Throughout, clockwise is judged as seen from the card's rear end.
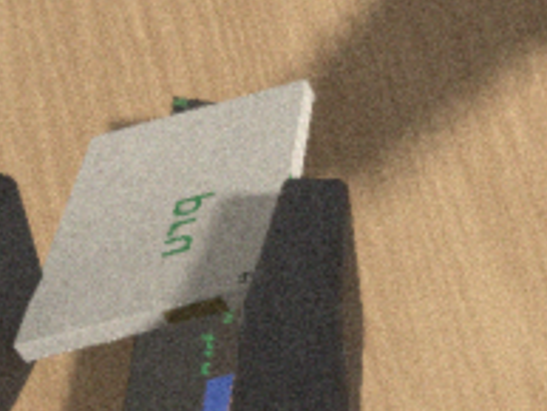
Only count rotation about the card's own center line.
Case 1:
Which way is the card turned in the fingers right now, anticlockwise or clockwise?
Anticlockwise

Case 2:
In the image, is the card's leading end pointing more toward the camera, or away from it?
Away
